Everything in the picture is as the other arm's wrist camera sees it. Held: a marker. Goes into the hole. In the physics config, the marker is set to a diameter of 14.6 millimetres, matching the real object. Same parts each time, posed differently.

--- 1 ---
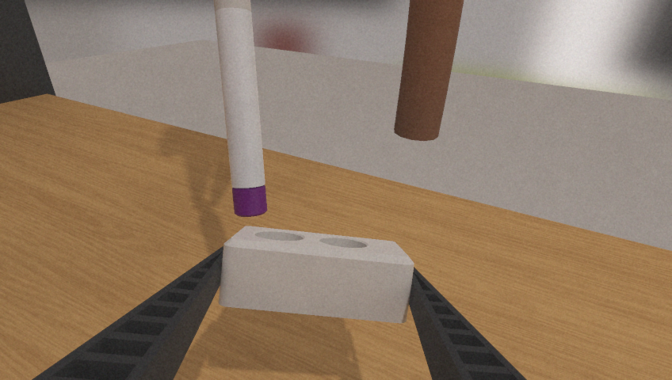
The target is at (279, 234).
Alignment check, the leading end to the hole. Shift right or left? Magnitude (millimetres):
12 mm right

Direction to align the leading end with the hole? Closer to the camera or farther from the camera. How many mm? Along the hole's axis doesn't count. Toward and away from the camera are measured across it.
27 mm closer

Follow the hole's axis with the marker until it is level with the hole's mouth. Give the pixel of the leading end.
(250, 220)

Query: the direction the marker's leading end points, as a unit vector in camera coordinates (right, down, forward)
[0.04, 0.98, 0.18]

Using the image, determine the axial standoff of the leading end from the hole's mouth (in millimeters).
3

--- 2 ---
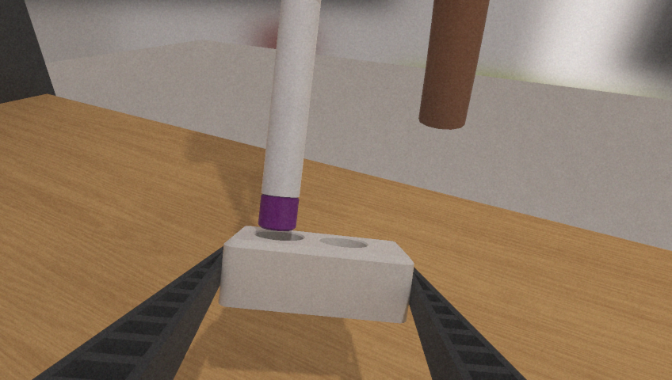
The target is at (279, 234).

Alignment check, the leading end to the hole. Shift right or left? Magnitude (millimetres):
1 mm right

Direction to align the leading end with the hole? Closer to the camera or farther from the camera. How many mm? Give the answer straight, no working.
0 mm

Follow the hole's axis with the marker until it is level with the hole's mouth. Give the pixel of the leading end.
(276, 234)

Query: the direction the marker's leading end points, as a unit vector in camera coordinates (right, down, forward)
[-0.12, 0.99, 0.06]

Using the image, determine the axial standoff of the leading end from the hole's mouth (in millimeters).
3

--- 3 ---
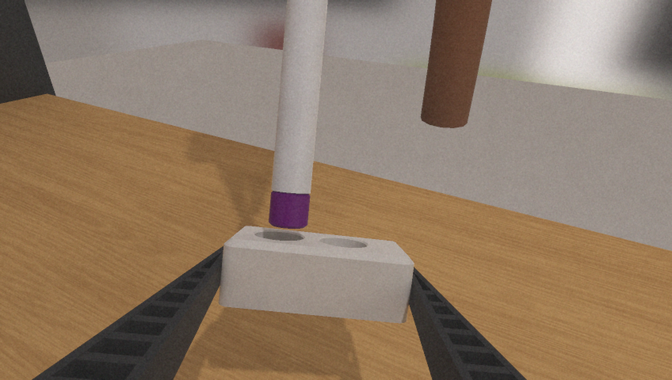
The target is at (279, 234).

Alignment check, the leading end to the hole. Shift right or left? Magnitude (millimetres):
3 mm left

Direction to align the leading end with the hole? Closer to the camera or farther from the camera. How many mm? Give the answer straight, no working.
5 mm farther

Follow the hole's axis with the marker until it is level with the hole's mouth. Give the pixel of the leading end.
(286, 238)

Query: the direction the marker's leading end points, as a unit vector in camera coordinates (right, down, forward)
[-0.09, 0.99, 0.06]

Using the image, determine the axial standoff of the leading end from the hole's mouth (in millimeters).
5

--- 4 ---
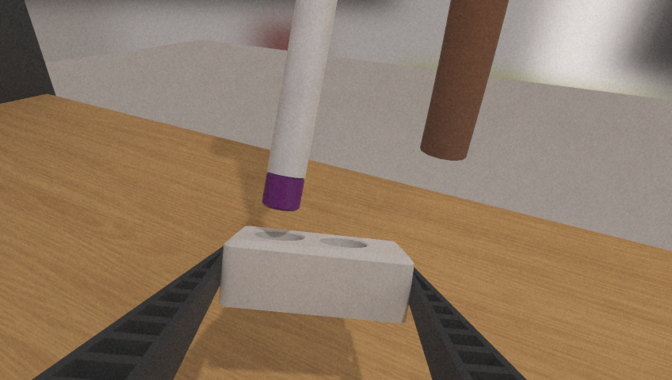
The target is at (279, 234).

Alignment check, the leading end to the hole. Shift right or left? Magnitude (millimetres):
1 mm right

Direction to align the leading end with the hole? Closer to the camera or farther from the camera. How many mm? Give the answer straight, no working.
0 mm

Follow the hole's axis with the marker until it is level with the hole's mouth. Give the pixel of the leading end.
(277, 234)

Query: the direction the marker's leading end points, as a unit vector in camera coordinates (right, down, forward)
[-0.19, 0.98, 0.12]

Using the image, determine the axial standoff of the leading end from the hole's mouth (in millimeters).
11
